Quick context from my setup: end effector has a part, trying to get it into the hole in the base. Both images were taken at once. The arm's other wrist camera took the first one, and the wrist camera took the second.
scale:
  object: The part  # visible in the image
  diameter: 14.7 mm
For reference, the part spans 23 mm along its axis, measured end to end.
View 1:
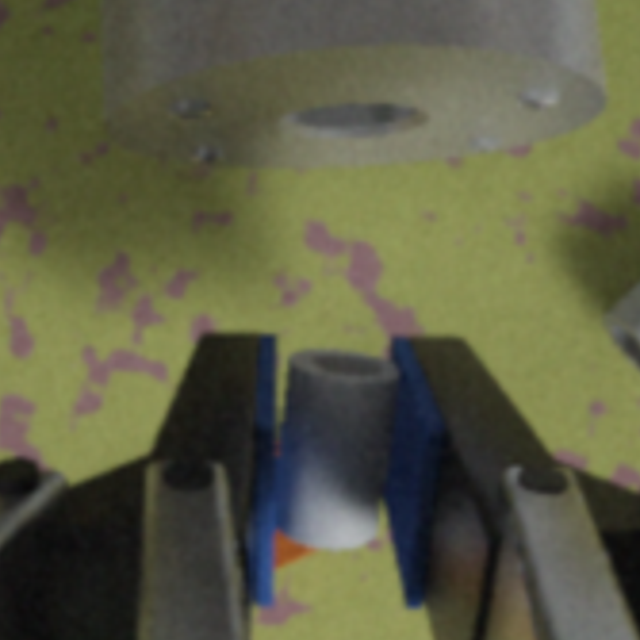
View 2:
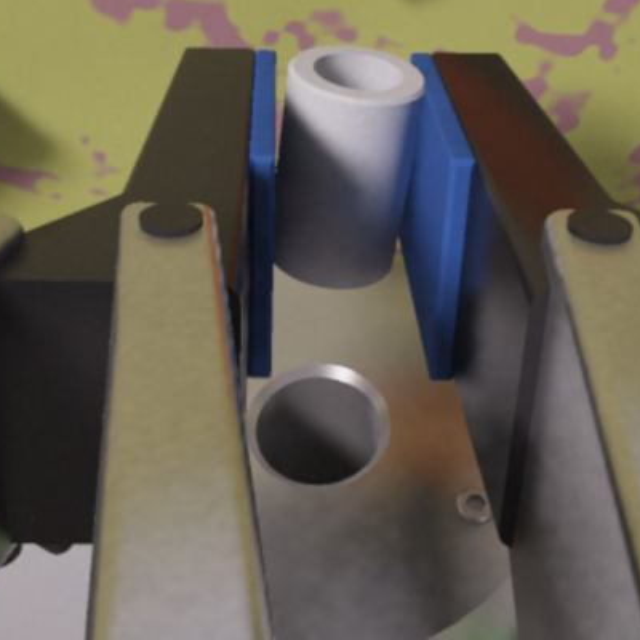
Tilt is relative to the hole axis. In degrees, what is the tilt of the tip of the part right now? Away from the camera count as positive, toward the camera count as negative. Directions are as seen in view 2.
-13.3°

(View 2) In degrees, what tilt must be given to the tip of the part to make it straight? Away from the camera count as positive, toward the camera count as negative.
+13.3°

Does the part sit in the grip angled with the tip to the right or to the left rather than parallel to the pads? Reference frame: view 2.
left

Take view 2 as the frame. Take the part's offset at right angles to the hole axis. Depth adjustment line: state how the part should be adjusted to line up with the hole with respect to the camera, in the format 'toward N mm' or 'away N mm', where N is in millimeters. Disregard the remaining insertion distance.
toward 2.5 mm

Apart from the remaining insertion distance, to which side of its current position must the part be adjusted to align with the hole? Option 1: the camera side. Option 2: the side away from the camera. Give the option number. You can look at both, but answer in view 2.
1

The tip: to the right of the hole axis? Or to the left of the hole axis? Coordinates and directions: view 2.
right

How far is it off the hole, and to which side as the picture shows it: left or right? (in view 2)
2.5 mm to the right

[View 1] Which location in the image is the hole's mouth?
(352, 122)

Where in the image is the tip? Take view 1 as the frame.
(345, 364)

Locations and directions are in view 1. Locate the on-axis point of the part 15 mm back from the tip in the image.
(330, 472)

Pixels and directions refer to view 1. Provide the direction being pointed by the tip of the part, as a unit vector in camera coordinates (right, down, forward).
[0.11, -0.94, -0.33]

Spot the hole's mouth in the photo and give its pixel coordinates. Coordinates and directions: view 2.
(317, 423)

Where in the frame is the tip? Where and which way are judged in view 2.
(329, 251)

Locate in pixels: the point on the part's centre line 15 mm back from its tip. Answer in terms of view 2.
(347, 137)

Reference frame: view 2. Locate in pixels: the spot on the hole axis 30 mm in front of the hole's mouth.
(309, 272)

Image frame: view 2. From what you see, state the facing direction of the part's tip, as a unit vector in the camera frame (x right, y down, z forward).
[-0.11, 0.87, 0.47]

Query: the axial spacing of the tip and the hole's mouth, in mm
30.7

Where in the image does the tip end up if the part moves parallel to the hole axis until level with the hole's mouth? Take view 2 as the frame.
(335, 406)

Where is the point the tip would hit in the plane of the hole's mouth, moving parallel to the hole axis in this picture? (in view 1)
(331, 127)
